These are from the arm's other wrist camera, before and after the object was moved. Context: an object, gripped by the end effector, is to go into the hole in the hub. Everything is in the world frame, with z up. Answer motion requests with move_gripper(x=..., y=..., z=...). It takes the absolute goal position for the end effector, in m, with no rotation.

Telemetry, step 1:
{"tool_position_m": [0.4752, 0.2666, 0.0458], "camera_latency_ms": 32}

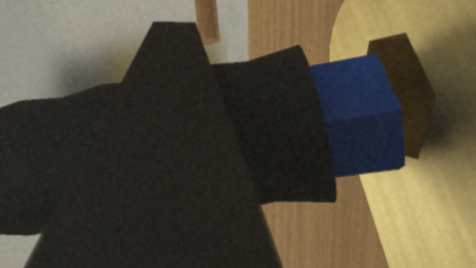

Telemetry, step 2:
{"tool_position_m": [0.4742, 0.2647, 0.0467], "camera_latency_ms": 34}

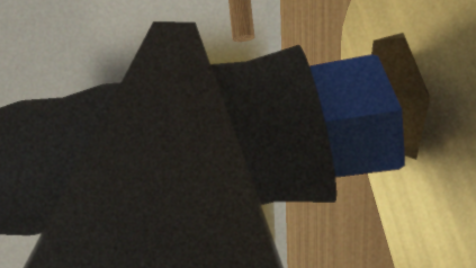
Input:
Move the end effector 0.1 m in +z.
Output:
move_gripper(x=0.4742, y=0.2647, z=0.1467)
